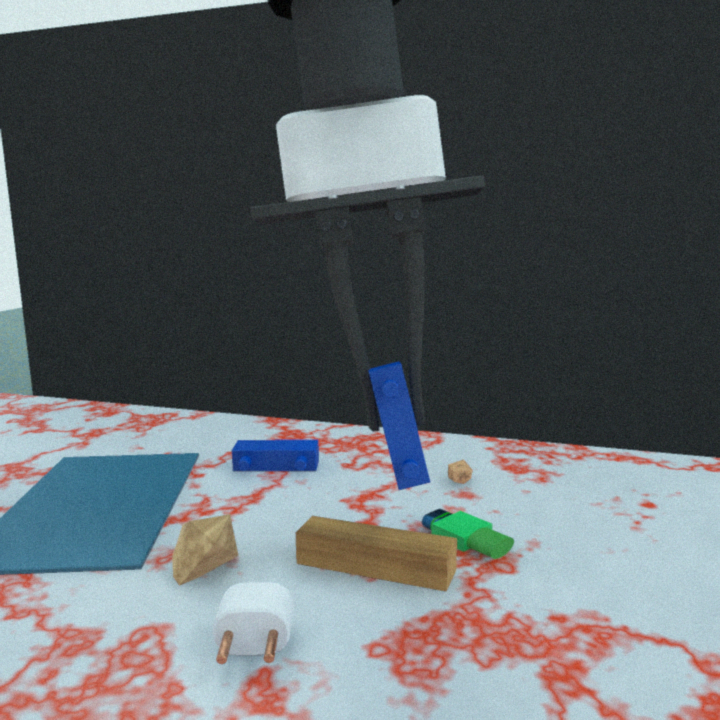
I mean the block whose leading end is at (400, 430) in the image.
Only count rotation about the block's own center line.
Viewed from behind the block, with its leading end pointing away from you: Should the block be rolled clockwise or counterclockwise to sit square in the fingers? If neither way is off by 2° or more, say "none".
counterclockwise
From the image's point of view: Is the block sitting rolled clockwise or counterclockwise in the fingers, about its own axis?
counterclockwise
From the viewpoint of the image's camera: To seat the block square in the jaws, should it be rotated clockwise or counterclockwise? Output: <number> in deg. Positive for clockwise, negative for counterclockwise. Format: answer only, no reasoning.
7
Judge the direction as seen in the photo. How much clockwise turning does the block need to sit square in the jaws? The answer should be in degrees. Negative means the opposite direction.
7
